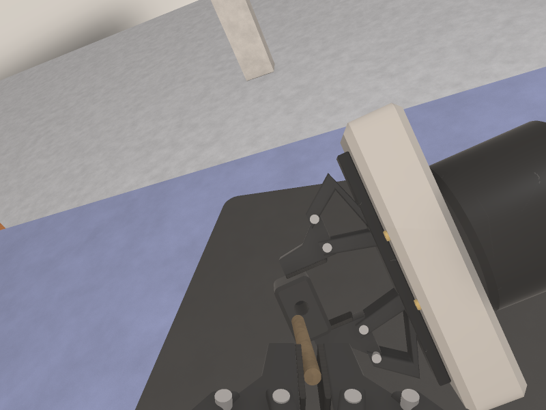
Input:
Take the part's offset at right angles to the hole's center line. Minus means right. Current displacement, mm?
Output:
3.6 mm

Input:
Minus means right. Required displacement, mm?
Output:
-3.6 mm

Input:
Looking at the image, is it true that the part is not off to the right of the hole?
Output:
Yes

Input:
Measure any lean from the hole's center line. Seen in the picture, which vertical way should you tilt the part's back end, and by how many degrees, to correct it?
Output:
Up, 4°

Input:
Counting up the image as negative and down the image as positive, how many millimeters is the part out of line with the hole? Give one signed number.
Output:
-0.9 mm
